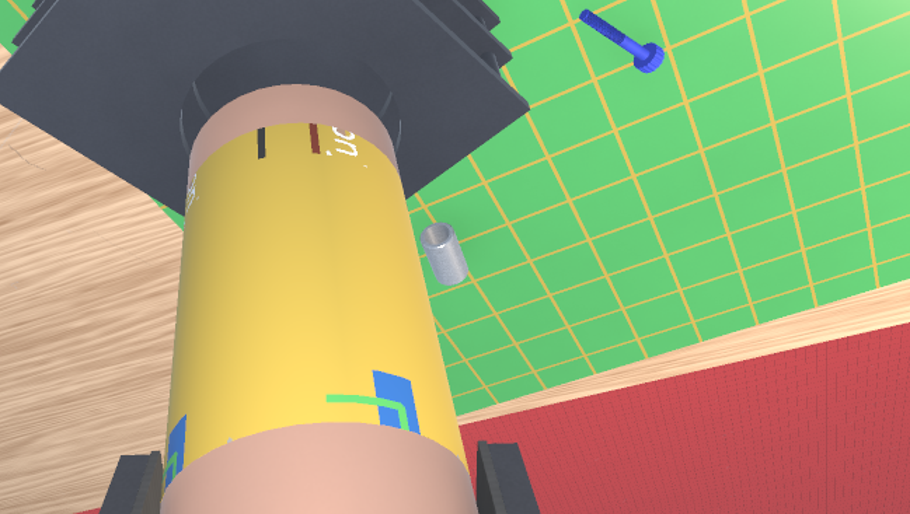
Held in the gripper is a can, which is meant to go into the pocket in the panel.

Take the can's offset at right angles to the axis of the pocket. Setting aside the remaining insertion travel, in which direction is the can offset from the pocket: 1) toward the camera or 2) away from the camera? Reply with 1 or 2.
2

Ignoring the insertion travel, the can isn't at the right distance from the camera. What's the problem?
It's too far from the camera.

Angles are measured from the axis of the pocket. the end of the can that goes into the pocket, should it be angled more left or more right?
right

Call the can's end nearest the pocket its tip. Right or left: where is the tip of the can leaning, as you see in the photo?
left

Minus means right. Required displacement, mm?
1 mm

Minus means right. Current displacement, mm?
-1 mm

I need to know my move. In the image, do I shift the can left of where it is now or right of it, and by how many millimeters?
Left of it, 1 mm
